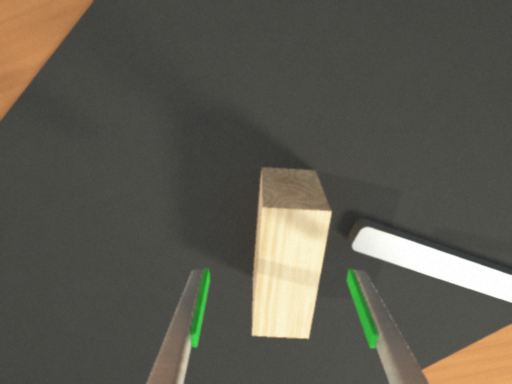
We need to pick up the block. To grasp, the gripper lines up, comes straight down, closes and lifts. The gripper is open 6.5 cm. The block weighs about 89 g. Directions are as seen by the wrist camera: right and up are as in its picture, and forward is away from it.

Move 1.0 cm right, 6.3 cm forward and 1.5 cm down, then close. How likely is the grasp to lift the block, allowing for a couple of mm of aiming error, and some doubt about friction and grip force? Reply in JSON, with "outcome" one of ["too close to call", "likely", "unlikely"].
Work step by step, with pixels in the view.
Open fingertips: [237, 273] and [336, 274]
Their height above the table: 1.8 cm
Way in: clear.
The fingers overlap it by 3.4 cm from their tips.
Width at the pads: 3.3 cm
Once gripped, the pads press on it head-on.
Weight: about 89 g
Center of mass: [284, 250], 2.4 cm horizontally from the middle of where it's gripped
The pads can hold that.
Answer: {"outcome": "likely"}
